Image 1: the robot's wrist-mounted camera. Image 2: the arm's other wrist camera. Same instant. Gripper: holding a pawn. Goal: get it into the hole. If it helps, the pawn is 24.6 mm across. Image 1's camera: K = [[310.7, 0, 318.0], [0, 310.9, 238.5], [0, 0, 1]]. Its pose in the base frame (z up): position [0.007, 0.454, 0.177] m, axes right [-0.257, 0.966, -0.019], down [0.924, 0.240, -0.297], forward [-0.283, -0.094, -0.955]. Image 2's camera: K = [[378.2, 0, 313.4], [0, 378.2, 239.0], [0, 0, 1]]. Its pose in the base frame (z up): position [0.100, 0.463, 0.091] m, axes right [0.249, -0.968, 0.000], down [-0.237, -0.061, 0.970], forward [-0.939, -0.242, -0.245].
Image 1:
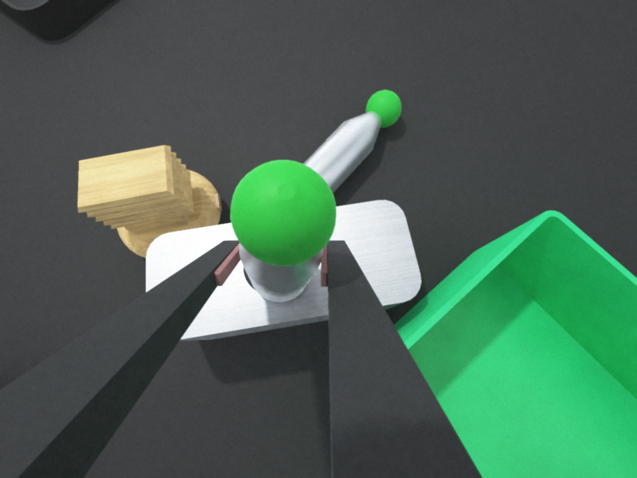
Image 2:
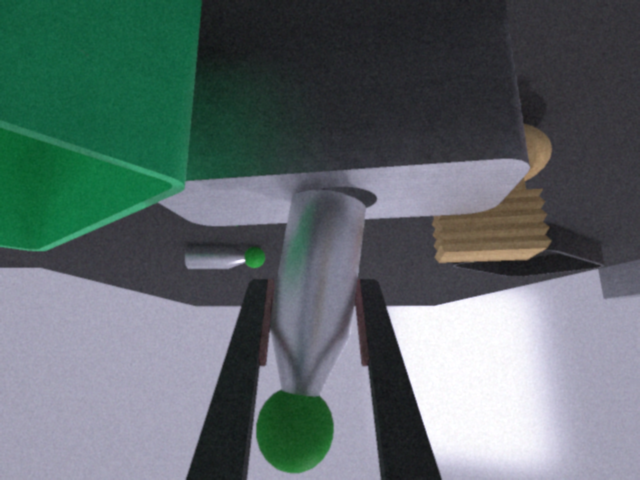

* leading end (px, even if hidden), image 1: [280, 272]
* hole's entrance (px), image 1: [272, 264]
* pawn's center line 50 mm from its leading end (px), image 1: [282, 237]
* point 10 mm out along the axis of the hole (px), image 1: [268, 259]
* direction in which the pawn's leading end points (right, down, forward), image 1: [-0.13, 0.28, 0.95]
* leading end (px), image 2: [328, 204]
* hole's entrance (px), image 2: [338, 200]
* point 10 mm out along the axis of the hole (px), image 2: [339, 229]
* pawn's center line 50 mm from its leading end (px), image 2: [304, 362]
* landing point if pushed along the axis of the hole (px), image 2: [328, 197]
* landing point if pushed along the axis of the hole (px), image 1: [280, 273]

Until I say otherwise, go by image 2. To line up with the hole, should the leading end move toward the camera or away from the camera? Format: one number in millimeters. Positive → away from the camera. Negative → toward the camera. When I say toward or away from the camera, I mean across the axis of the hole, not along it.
3.9

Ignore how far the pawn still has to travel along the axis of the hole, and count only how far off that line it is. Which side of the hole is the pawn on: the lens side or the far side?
the lens side

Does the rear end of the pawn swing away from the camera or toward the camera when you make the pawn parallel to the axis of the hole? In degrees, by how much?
away, 1.0 degrees

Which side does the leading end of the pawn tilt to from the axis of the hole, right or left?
right
